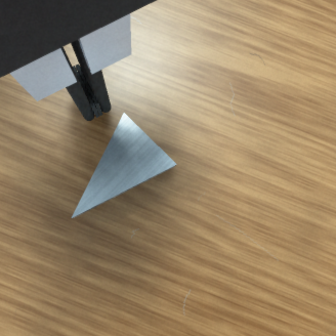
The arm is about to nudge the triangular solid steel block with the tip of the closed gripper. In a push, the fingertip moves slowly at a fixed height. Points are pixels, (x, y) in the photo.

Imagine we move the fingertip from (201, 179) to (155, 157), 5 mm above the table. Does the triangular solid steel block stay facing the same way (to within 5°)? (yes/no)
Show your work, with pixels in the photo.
In the photo, it goes mostly left.
The center of mass is at (124, 166).
The push's line passes above the center of mass.
Pushing left, above the center of mass, turns it counterclockwise.
Answer: no
